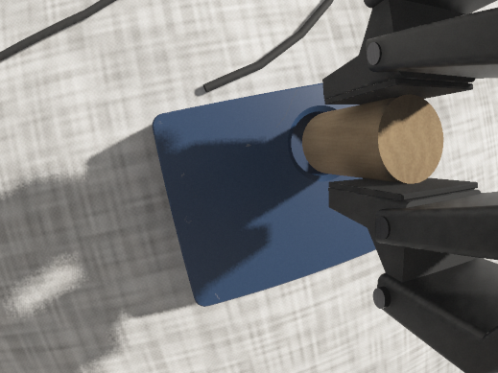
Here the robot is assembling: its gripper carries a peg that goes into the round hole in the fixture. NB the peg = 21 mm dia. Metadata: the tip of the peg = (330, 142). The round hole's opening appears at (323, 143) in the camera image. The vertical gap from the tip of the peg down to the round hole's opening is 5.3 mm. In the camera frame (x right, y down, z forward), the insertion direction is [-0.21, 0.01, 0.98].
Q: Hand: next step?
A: It's lined up and straight, so push it straight in.
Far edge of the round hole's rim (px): (350, 141)
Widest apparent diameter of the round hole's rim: 65 px
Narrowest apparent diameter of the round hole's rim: 57 px
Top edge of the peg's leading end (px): (328, 112)
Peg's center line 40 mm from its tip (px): (403, 139)
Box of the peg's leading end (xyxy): [302, 112, 356, 173]
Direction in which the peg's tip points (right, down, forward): [-0.21, 0.01, 0.98]
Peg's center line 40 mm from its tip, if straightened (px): (404, 139)
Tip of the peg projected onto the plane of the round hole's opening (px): (323, 143)
